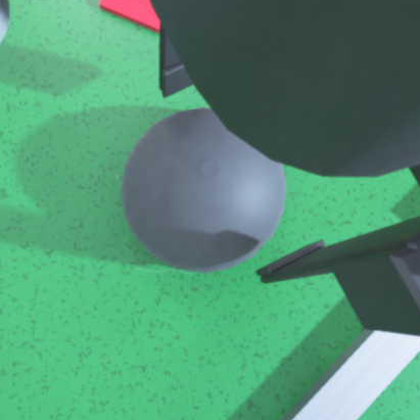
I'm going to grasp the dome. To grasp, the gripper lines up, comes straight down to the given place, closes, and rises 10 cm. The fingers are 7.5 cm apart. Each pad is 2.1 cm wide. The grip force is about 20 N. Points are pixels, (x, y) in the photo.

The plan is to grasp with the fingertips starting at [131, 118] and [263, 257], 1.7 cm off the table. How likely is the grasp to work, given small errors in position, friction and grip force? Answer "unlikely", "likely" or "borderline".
borderline
